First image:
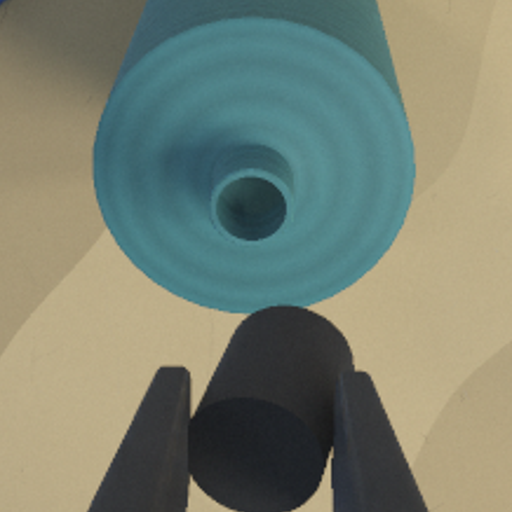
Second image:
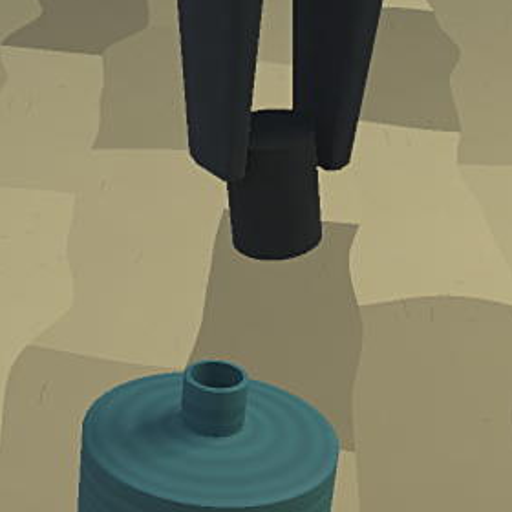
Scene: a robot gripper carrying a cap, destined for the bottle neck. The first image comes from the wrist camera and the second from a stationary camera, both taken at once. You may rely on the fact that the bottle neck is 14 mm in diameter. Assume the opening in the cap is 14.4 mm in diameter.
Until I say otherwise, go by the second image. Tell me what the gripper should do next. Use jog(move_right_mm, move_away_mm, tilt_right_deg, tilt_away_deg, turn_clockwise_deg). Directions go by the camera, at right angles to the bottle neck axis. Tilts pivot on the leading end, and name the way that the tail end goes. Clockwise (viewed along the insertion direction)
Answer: jog(-9.5, 3.4, 10, 5, 0)
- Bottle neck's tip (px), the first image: (251, 209)
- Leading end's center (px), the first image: (291, 360)
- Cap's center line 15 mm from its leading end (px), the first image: (268, 417)
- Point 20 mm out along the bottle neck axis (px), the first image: (247, 264)
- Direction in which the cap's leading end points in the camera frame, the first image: [0.20, -0.44, 0.87]
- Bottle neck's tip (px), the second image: (216, 374)
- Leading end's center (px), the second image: (277, 238)
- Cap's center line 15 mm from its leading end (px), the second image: (271, 172)
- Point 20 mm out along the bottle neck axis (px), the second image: (224, 291)
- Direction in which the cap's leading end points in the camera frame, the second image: [0.13, 0.84, 0.53]
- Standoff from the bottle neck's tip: 34.6 mm
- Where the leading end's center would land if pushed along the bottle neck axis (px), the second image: (260, 387)
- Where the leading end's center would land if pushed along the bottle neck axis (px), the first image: (290, 252)
